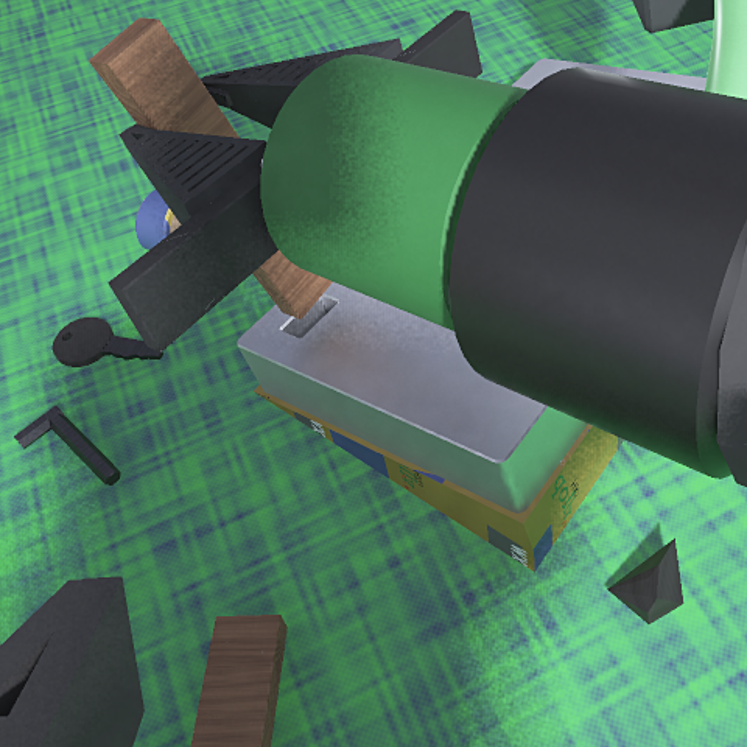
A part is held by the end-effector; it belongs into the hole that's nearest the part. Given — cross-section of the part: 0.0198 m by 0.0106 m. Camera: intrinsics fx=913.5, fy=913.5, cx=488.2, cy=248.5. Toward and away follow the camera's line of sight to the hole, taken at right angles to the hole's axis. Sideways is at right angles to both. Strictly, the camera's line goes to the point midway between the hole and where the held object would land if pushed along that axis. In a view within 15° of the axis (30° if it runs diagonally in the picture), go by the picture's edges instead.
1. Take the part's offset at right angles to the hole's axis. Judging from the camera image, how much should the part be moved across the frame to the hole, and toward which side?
2.9 mm toward the left

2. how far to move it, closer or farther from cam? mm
farther, 3.4 mm

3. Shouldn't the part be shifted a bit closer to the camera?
No

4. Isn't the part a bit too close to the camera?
Yes

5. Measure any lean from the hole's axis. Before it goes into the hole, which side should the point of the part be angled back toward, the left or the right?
It should be angled back toward the left.

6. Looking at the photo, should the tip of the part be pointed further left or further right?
It should be pointed further left.

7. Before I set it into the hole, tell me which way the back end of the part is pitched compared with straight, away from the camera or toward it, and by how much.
Toward the camera by 2°
